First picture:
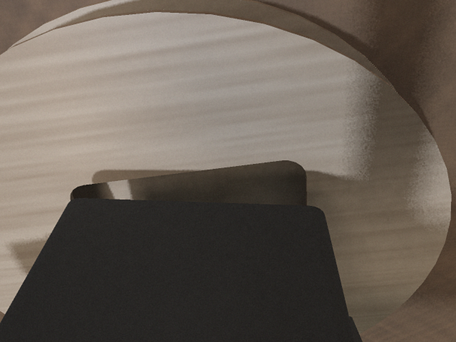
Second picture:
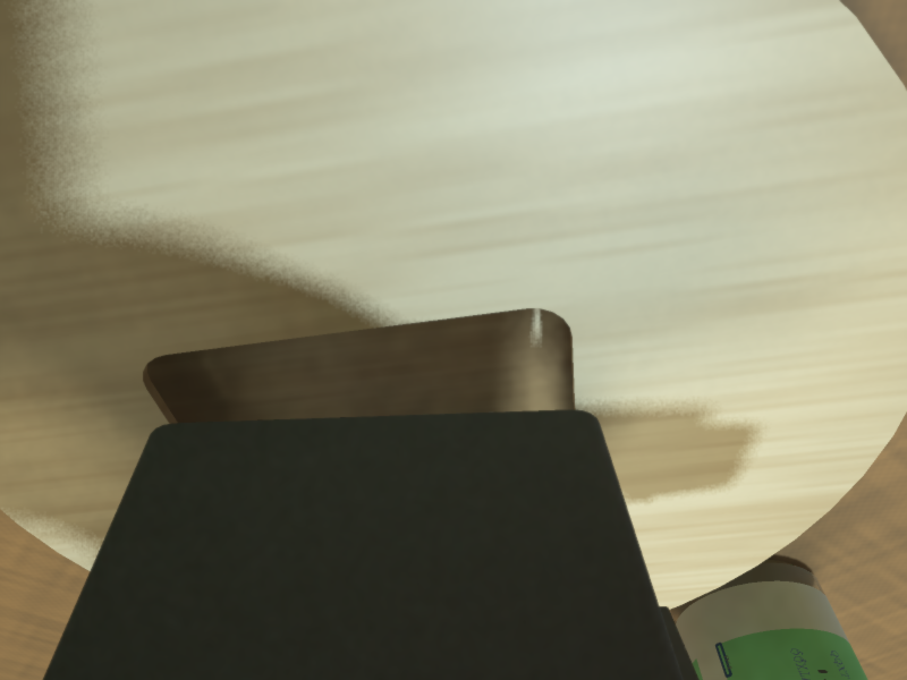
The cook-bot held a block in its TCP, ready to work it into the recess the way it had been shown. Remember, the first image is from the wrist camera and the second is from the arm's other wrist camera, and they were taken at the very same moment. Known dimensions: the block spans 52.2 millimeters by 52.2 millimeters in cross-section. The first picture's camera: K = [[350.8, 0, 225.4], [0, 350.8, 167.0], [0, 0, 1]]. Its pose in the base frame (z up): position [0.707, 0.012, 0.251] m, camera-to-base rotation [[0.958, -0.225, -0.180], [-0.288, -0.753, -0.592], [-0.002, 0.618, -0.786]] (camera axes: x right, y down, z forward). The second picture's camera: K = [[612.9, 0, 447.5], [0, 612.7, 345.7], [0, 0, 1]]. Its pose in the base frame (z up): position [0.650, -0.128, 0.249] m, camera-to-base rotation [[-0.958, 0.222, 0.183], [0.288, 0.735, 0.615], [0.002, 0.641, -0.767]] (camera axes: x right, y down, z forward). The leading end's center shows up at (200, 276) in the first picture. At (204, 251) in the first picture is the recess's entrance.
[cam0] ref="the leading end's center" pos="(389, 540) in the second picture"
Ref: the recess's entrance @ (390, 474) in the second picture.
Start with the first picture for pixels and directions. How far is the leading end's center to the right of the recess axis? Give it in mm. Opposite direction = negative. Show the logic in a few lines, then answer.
Leading end at (200, 276), recess at (204, 251)
Gap along the axis ≈ 9.5 mm
Pushed straight in, it lands at (202, 245)
Its miss has a component of 2.3 px left
Scale that way ≈ 3.74 px/mm
Offset = 2.3 / 3.74 = 0.6 mm
So: -0.6

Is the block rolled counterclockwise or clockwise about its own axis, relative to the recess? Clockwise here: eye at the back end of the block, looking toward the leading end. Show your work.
Across its leading end, its midline runs from (98, 272) to (303, 280)
Matched to the recess, that would run from (103, 281) to (304, 270)
So it's rolled about 9° clockwise
So: clockwise

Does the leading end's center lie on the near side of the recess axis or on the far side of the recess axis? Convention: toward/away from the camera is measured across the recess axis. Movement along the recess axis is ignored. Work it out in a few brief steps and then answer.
The first picture: leading end at (200, 276), recess at (204, 251)
The second picture: leading end at (389, 540), recess at (390, 474)
Let g be the gap along the axis, d the offset away from the first picture's camera, and s the offset to the right in the first picture
s ≈ -0.6 mm
In the first picture it looks 5.8 mm out along the axis: 0.79 g + 0.62 d = 5.8
In the second picture it looks 9.1 mm out along the axis: 0.79 g - 0.62 d + 0.02 s = 9.1
Solving: g = 9.4 mm, d = -2.7 mm
So: near side

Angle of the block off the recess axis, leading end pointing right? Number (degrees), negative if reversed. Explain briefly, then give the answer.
Leading end at (200, 276)
10 mm back along its center line: (195, 315)
If it were straight, that would be at (197, 315)
The difference has a component of 2.0 px left
At about 4.52 px/mm, that's 2.0 / 4.52 = 0.4 mm
Its back end leans asin(0.4 / 10) = 2° that way, so its leading end points right
So: +2

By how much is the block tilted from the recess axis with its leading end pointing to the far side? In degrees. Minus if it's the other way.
-1

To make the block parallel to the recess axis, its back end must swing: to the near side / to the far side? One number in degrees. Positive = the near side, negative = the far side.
+1
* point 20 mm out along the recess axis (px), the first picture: (199, 323)
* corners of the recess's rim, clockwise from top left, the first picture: (62, 187), (306, 157), (309, 299), (137, 313)
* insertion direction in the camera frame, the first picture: [0.00, -0.62, 0.79]
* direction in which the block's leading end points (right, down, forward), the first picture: [0.05, -0.62, 0.78]
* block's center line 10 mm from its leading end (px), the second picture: (387, 609)
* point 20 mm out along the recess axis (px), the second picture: (379, 603)
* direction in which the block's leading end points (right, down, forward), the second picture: [-0.05, -0.64, 0.77]
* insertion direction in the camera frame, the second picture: [0.00, -0.64, 0.77]
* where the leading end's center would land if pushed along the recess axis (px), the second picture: (394, 485)

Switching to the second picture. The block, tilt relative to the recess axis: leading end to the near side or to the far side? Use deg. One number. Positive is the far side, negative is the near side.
+1

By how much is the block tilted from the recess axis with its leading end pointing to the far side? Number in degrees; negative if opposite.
+1
